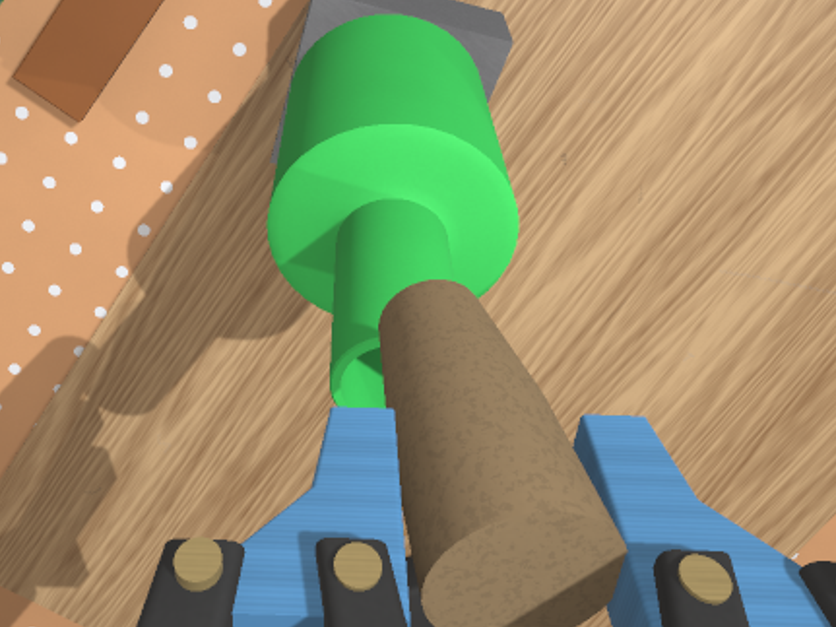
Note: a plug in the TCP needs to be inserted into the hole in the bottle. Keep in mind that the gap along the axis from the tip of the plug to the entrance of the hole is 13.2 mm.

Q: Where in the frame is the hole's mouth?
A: (398, 387)

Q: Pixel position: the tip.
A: (430, 321)

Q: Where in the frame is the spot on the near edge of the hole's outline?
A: (395, 345)

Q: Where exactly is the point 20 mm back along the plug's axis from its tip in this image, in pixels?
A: (467, 425)

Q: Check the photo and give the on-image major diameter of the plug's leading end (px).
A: 105

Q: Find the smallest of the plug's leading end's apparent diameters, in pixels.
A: 80

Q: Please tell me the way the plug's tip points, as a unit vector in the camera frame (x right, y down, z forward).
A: [-0.10, -0.47, 0.88]

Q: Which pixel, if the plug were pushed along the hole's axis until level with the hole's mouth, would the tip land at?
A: (424, 264)

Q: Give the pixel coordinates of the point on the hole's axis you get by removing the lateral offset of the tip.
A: (401, 448)

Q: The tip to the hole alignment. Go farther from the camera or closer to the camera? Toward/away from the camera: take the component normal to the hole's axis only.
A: Farther

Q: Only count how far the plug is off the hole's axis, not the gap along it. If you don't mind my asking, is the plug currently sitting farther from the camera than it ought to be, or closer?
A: closer

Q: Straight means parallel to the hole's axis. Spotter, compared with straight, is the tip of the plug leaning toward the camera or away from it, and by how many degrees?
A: Away from the camera, 2°

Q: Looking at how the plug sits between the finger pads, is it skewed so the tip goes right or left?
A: Left

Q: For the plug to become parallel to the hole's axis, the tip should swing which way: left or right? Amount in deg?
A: 9° right

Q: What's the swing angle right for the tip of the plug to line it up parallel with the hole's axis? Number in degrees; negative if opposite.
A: +9

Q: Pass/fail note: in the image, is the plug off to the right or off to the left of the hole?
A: Off to the right

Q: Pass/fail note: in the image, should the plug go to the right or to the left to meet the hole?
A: To the left
